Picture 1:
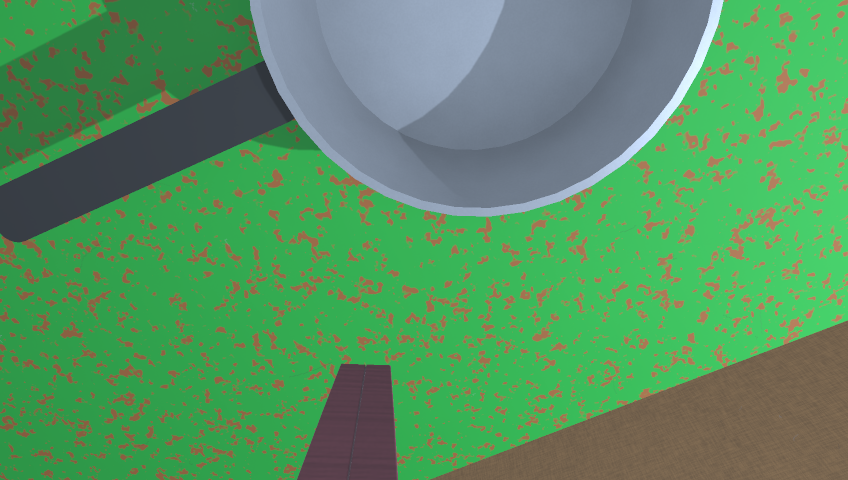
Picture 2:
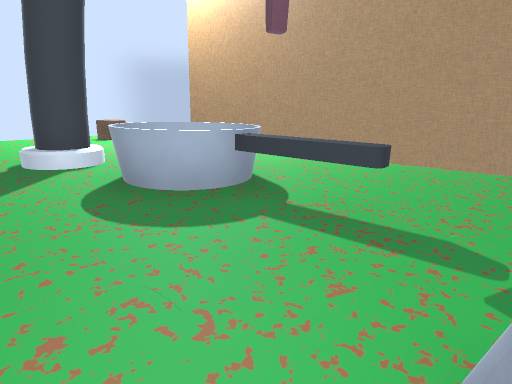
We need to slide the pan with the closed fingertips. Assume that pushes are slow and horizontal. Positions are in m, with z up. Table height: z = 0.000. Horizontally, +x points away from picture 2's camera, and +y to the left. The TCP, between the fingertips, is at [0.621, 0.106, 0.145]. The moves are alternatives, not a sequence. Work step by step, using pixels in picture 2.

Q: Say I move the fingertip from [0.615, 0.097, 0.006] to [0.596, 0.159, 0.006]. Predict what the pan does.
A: Center of mass: [194, 158]
Path: [280, 170] to [222, 173]
Looking along the push, its line passes 0.019 m left of the center of mass.
Pushing on the left turns it clockwise.
Answer: It slides, and turns clockwise by about 10° (seen from above).

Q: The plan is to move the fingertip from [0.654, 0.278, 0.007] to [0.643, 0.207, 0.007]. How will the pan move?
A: Center of mass: [194, 158]
Path: [129, 160] to [185, 163]
Looking along the push, its line passes 0.034 m left of the center of mass.
Pushing on the left turns it clockwise.
Answer: It slides, and turns clockwise by about 20° (seen from above).

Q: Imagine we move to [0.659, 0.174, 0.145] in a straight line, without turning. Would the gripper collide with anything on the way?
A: Path of the gripper's tip: [276, 33] to [213, 39]
Height above the table: 0.145 m to 0.145 m
Nothing is in the way.
Answer: No

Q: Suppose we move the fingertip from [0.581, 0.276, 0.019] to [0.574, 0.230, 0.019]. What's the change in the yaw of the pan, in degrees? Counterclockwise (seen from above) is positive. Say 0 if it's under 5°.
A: Center of mass: [194, 158]
Path: [100, 160] to [145, 162]
Looking along the push, its line passes 0.039 m right of the center of mass.
Pushing on the right turns it counterclockwise.
Answer: 15

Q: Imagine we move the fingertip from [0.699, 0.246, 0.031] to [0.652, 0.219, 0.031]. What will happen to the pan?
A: Center of mass: [194, 158]
Path: [164, 137] to [176, 141]
Looking along the push, its line passes 0.003 m right of the center of mass.
That leaves almost no lever to turn it.
Answer: It slides along with almost no turn.

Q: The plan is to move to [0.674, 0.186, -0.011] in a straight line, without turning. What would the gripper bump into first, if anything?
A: Path of the gripper's tip: [276, 33] to [207, 173]
Height above the table: 0.145 m to -0.011 m
After 0.142 m, a finger hits the pan at [225, 145].
Answer: The pan

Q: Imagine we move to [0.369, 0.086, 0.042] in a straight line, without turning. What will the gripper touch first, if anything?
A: Path of the gripper's tip: [276, 33] to [378, 206]
Height above the table: 0.145 m to 0.042 m
Nothing is in the way.
Answer: Nothing

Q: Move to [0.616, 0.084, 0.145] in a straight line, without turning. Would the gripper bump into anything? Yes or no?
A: Path of the gripper's tip: [276, 33] to [298, 32]
Height above the table: 0.145 m to 0.145 m
Nothing is in the way.
Answer: No
